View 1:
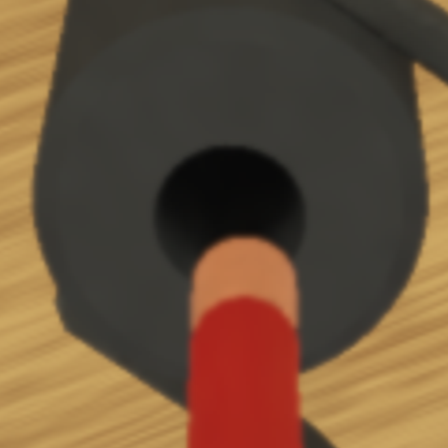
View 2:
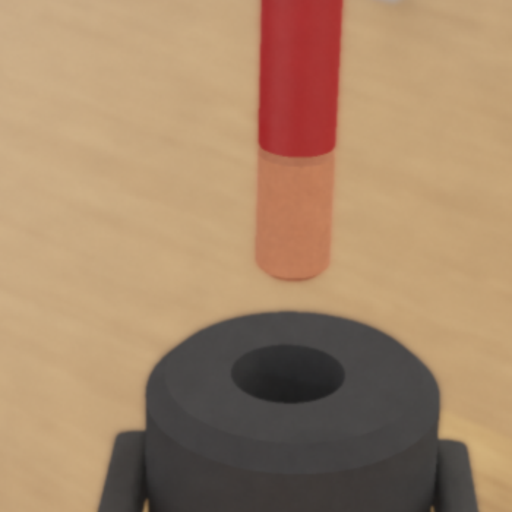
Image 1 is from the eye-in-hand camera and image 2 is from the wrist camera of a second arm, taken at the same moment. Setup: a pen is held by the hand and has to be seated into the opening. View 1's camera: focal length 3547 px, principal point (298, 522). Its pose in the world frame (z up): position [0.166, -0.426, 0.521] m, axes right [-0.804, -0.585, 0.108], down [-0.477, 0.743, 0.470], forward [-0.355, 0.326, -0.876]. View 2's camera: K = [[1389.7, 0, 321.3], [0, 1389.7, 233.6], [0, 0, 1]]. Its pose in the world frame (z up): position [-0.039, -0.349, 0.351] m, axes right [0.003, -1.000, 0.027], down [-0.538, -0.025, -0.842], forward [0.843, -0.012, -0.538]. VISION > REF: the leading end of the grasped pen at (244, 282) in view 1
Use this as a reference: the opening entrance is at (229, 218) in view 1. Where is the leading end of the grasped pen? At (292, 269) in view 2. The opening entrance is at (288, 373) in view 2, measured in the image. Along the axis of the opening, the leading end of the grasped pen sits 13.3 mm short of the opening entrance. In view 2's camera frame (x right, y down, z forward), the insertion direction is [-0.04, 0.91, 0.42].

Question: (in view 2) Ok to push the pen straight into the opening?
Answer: Yes. It's lined up and straight, so guide it straight in.
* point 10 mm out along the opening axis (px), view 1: (228, 258)
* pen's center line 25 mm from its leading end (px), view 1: (244, 399)
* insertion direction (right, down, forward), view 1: [-0.01, -0.40, 0.92]
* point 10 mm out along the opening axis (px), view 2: (290, 291)
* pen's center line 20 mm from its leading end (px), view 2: (298, 86)
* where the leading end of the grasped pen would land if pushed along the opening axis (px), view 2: (289, 380)
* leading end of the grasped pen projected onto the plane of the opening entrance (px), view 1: (245, 227)
